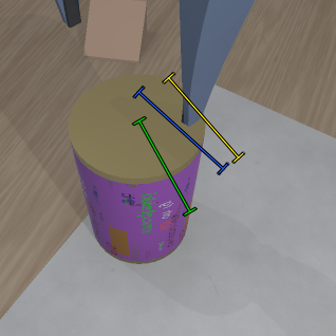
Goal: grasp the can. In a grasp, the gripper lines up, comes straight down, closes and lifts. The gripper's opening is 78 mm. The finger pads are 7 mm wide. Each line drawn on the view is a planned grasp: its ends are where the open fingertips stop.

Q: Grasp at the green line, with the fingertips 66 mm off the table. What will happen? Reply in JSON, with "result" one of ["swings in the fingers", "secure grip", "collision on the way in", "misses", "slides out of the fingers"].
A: {"result": "secure grip"}
